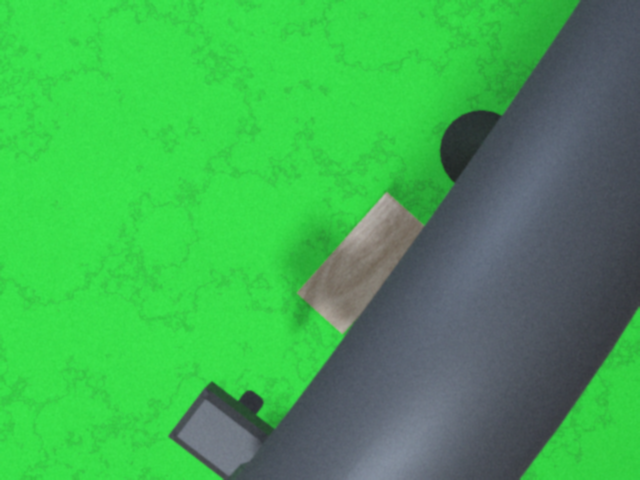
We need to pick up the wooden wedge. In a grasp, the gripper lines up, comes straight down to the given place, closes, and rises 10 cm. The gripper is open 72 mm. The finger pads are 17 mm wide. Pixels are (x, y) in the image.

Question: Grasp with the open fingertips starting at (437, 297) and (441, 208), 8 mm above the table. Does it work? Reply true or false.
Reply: false
